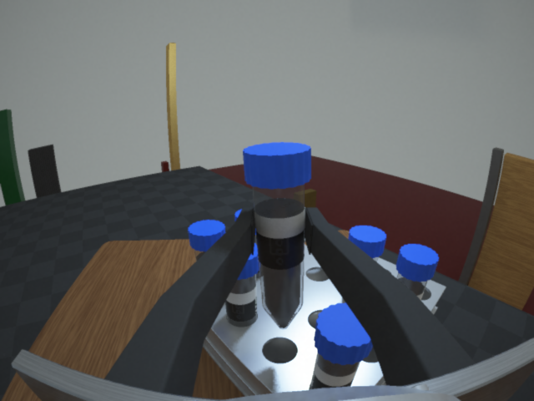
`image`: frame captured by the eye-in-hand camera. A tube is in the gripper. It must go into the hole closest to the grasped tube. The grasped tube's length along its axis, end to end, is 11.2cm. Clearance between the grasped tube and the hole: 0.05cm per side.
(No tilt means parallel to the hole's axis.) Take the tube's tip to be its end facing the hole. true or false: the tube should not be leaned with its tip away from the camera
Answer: true
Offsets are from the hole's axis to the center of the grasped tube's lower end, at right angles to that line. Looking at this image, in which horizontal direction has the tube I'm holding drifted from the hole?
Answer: To the right.
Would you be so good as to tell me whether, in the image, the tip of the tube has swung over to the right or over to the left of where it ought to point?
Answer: It has swung 3° over to the right.
